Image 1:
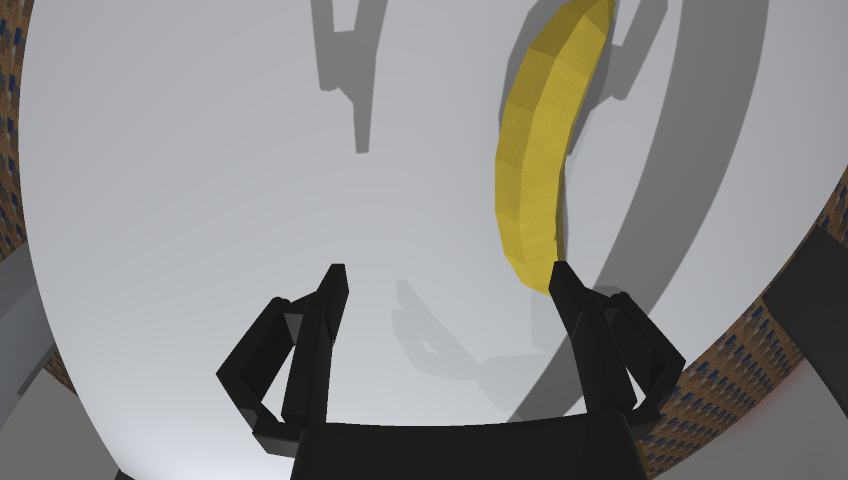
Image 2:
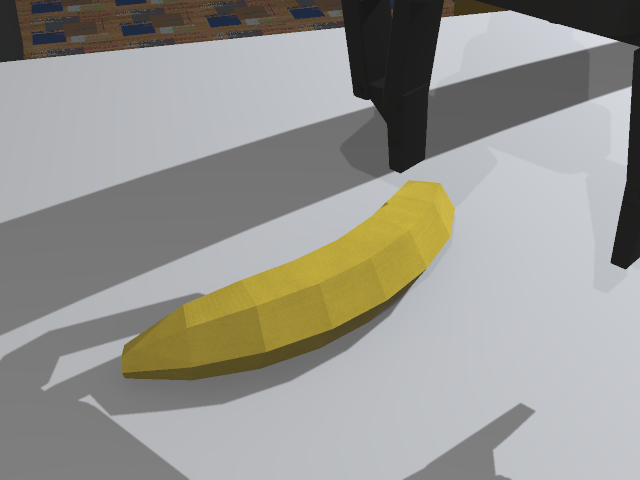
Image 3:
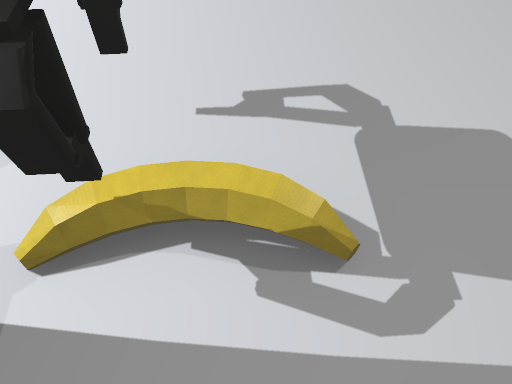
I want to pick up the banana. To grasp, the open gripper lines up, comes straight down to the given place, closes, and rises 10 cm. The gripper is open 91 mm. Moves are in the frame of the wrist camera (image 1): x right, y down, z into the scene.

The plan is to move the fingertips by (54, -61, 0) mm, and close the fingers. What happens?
It's held firmly, and lifts cleanly.
